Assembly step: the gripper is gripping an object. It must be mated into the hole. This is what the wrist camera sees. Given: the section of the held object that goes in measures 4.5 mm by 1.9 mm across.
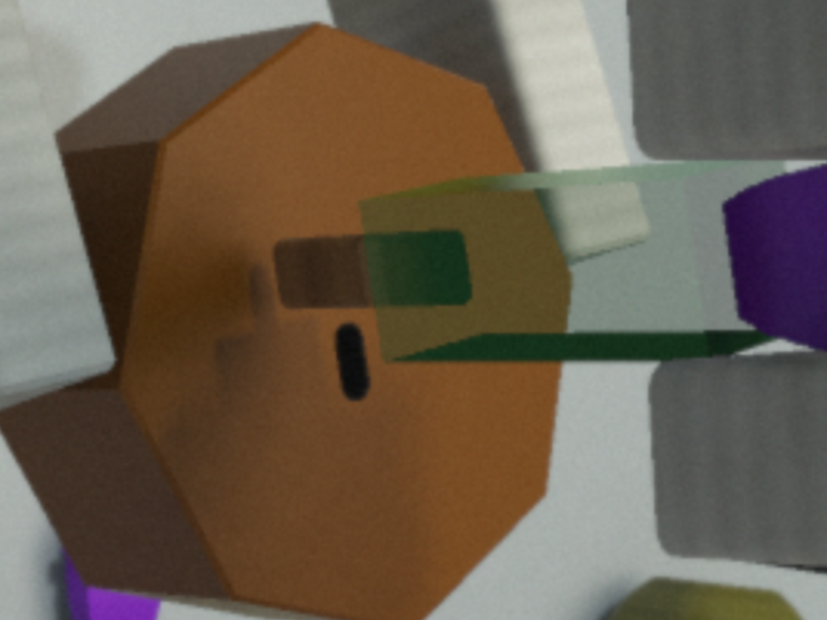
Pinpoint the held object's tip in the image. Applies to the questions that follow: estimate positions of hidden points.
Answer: [286, 274]
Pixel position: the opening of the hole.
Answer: [352, 361]
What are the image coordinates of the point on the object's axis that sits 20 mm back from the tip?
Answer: [519, 264]
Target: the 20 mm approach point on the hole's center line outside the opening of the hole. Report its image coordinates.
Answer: [575, 357]
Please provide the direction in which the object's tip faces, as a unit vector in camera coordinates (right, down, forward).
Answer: [-0.68, 0.07, 0.73]
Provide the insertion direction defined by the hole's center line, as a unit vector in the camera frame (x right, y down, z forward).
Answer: [-0.66, 0.08, 0.75]
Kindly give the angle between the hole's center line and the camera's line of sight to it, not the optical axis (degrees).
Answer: 41.9
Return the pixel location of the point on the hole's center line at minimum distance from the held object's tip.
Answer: [378, 361]
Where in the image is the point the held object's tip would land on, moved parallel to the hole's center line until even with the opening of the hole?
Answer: [260, 275]
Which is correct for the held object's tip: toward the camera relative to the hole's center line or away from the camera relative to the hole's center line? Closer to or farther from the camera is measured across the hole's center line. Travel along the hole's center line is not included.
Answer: toward
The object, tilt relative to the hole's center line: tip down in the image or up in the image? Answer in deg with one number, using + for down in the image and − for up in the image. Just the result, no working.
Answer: -0.8
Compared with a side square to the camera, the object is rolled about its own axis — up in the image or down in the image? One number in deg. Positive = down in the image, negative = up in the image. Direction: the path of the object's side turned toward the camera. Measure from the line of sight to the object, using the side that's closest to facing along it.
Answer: 8.7
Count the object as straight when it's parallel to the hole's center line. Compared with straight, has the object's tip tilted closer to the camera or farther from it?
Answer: Closer to the camera.
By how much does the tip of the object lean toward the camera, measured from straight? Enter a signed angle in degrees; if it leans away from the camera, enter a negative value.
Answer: 1.6°
